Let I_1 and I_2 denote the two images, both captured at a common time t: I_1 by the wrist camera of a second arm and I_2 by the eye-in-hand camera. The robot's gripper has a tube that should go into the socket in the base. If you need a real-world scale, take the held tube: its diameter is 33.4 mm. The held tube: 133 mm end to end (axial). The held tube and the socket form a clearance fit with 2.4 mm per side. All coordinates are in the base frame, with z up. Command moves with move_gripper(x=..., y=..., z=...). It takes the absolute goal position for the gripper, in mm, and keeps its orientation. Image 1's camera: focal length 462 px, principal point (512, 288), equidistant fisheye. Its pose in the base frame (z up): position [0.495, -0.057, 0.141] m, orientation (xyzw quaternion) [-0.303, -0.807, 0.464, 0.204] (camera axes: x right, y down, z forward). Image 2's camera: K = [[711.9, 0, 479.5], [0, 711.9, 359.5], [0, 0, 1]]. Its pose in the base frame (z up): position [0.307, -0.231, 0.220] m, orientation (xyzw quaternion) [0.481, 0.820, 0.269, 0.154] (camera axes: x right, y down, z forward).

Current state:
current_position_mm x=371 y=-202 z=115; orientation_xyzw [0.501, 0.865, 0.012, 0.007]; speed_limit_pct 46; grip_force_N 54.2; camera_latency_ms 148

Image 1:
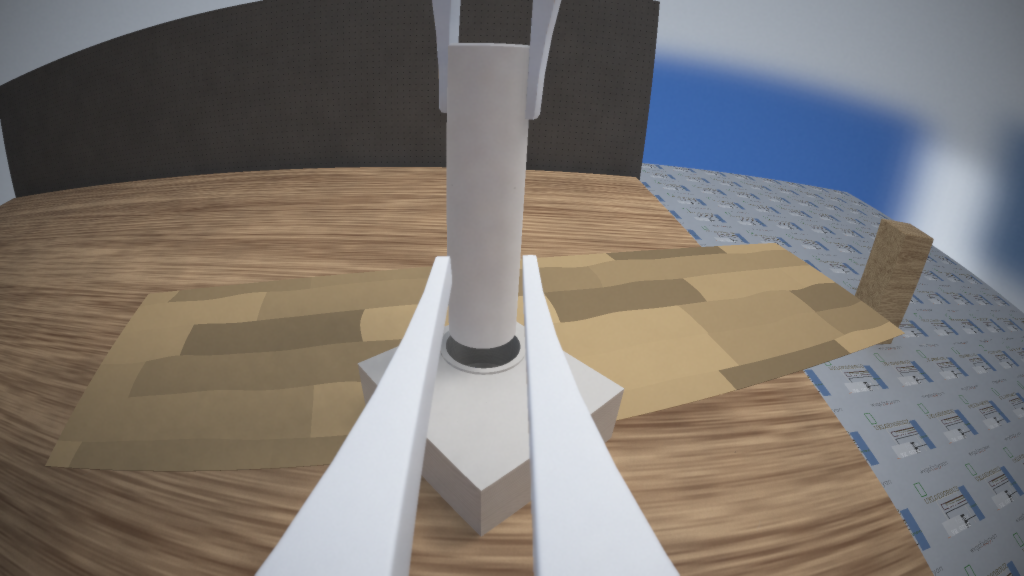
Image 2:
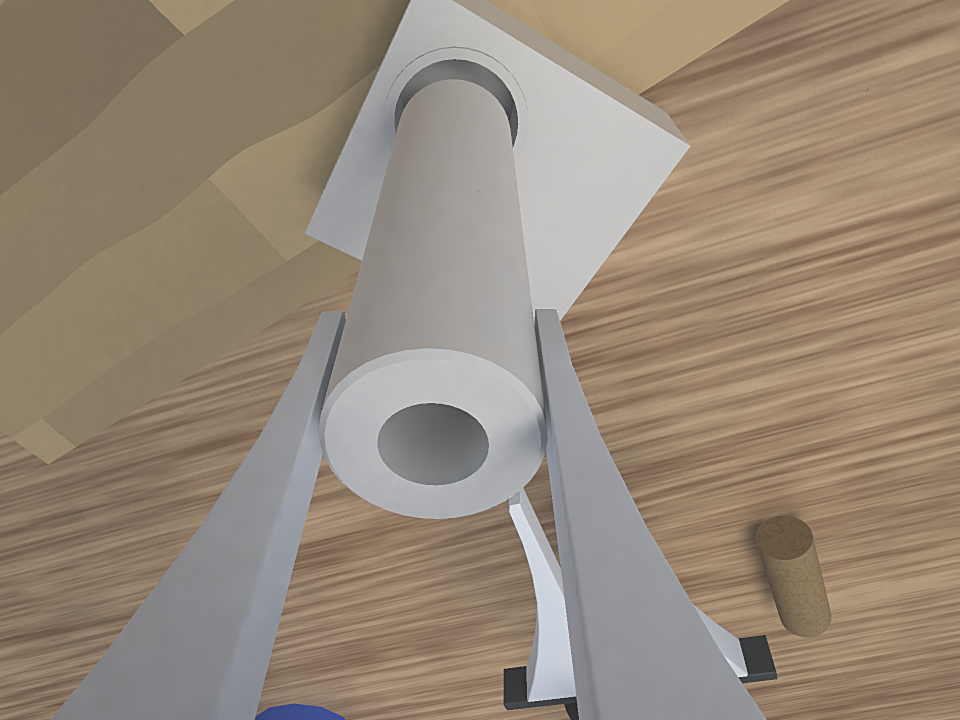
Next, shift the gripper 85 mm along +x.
move_gripper(x=456, y=-202, z=115)

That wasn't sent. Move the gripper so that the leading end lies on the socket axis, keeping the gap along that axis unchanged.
move_gripper(x=370, y=-202, z=115)
